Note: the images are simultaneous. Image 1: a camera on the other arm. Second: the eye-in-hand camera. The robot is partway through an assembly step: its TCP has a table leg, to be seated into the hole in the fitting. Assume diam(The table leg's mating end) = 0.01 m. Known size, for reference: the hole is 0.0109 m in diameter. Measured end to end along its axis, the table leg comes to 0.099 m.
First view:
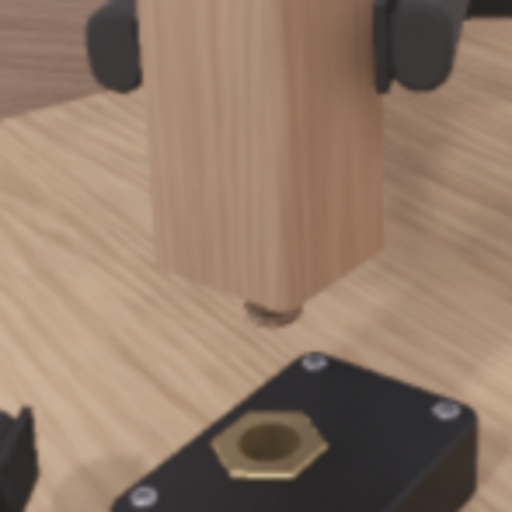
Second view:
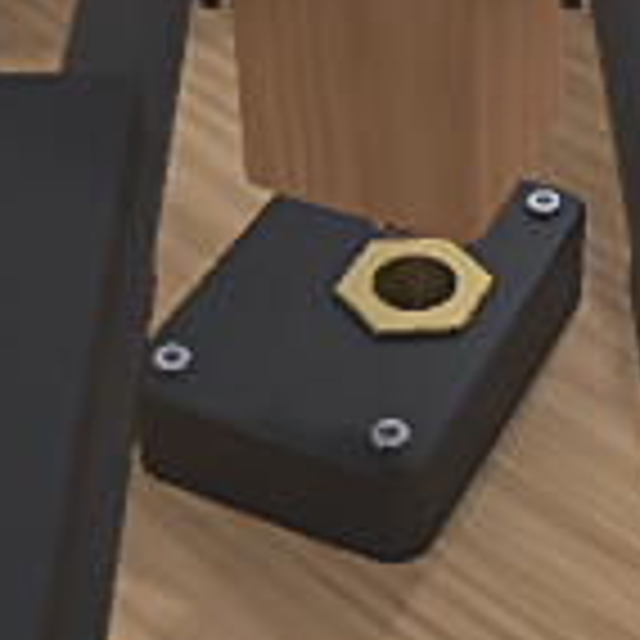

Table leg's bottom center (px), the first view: [273, 314]
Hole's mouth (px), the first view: [269, 442]
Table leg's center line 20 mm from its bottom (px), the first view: [269, 207]
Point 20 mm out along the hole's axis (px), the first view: [260, 343]
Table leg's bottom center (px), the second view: [413, 214]
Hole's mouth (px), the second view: [414, 282]
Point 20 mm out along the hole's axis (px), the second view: [412, 158]
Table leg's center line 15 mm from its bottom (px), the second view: [407, 113]
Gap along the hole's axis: 19.4 mm
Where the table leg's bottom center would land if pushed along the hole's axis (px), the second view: [414, 335]
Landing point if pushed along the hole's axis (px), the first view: [281, 408]
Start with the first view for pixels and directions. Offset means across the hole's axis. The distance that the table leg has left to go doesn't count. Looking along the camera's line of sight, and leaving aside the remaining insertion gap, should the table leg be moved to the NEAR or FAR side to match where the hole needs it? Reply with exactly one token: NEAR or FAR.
NEAR
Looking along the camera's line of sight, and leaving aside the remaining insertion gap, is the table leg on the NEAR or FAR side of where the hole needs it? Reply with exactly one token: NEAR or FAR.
FAR
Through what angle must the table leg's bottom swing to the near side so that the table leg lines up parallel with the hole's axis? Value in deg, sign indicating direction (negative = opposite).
-1
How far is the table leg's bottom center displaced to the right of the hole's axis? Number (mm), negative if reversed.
2.6
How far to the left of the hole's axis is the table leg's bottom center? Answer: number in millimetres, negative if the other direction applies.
-2.6
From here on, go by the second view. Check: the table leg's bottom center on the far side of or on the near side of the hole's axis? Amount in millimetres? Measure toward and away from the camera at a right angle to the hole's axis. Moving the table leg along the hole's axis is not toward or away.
9.8 mm to the near side
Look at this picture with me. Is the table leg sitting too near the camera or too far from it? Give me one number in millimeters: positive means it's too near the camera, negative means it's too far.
+9.8 mm
